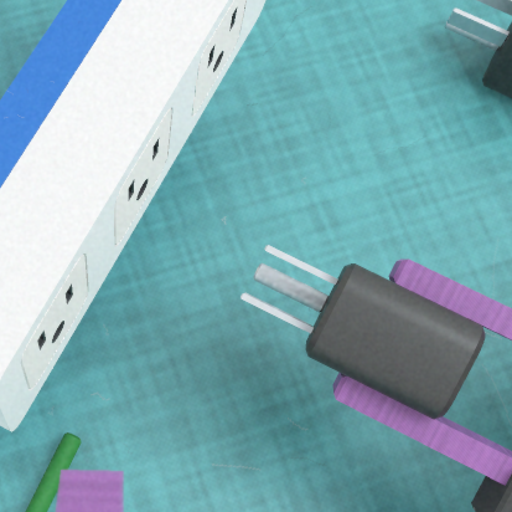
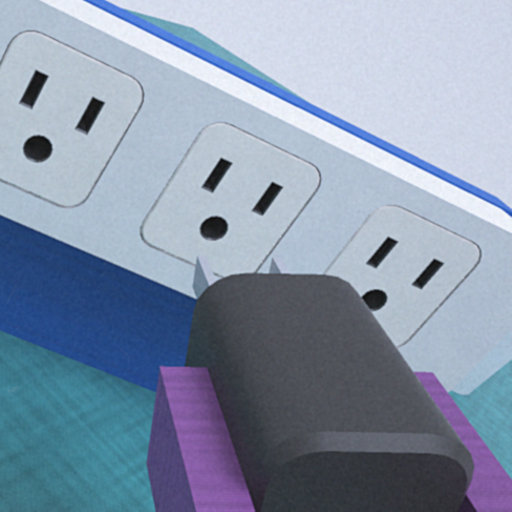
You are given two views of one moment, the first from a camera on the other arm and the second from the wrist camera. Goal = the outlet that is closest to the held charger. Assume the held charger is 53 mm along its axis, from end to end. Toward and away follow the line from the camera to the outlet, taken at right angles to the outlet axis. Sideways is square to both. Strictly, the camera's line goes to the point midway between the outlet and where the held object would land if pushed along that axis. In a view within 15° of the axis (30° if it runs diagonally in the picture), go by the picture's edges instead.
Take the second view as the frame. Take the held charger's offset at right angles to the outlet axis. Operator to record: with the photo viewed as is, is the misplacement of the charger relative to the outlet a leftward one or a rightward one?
Leftward

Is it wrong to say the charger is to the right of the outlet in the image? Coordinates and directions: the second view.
Yes

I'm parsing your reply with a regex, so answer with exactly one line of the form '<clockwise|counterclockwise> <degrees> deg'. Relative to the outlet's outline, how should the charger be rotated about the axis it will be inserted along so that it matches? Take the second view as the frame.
clockwise 24.5 deg

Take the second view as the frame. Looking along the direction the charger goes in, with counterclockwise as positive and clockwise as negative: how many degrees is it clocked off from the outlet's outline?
24.5°

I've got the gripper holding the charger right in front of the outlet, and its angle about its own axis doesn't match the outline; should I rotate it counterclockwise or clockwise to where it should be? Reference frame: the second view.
Rotate it 24.5° clockwise.

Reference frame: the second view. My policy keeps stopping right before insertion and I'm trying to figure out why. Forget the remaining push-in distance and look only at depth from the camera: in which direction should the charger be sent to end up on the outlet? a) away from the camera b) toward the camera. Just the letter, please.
a

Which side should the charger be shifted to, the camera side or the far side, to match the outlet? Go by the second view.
The far side, 3.9 mm.
